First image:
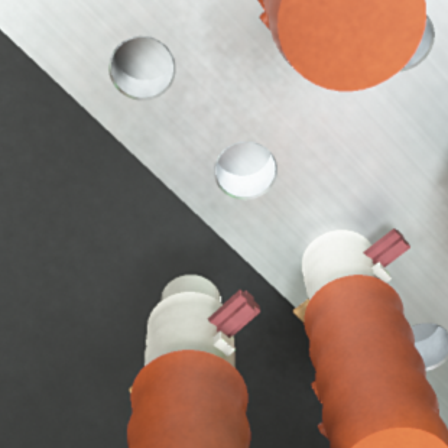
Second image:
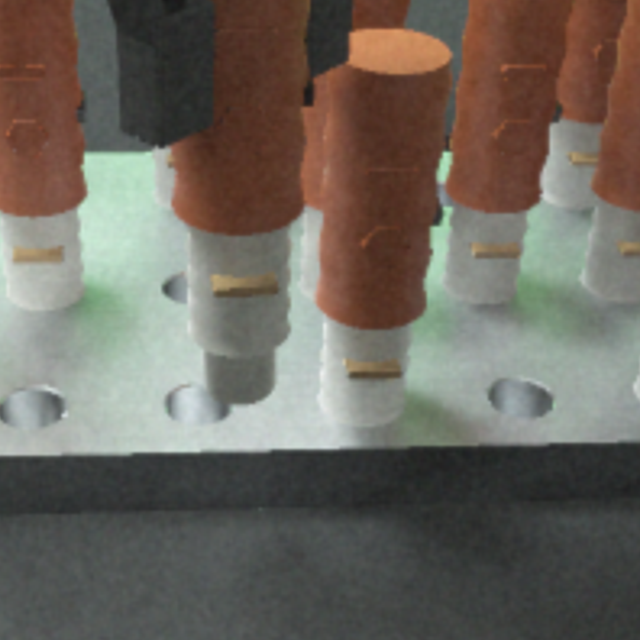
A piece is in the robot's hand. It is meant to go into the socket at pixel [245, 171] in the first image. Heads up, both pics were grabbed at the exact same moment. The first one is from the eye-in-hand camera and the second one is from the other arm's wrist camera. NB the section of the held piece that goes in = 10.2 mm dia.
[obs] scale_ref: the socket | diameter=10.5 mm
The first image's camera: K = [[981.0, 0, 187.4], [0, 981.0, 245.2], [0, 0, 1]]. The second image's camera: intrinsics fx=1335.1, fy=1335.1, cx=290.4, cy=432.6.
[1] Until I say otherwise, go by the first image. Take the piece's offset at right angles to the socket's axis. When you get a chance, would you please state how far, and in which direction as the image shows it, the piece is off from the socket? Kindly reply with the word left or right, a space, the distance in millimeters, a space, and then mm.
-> left 10.8 mm
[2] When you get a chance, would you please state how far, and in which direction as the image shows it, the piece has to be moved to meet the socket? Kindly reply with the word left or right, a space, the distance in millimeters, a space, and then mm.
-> right 10.8 mm
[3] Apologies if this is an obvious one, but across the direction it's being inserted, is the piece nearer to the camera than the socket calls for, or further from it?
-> further
